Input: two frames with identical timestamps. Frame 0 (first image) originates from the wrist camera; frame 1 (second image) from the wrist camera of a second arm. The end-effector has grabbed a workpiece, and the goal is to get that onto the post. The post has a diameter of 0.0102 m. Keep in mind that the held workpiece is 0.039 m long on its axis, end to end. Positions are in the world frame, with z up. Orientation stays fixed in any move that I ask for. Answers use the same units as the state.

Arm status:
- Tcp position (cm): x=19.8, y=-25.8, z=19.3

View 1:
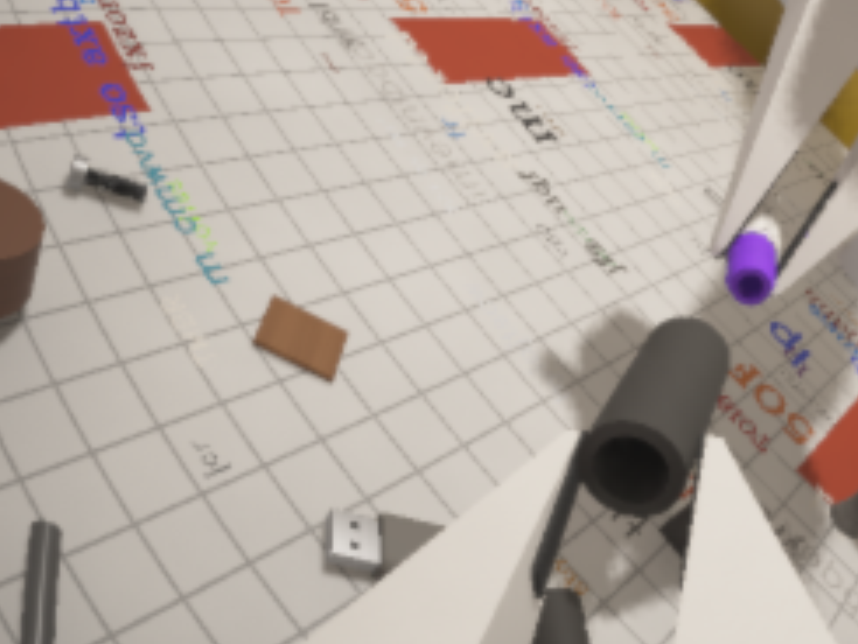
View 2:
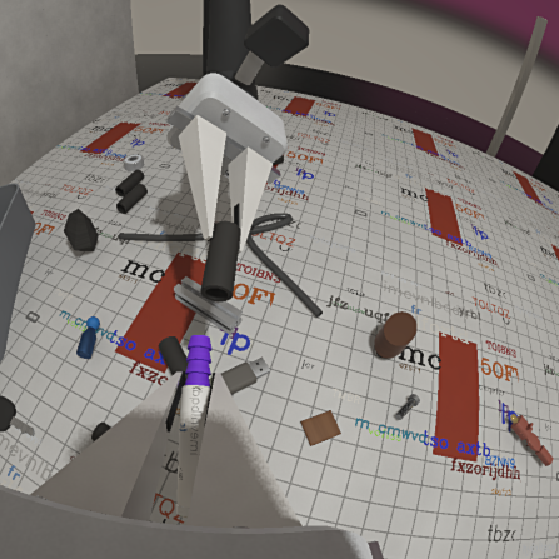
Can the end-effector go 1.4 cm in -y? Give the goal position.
x=19.8, y=-27.2, z=19.3
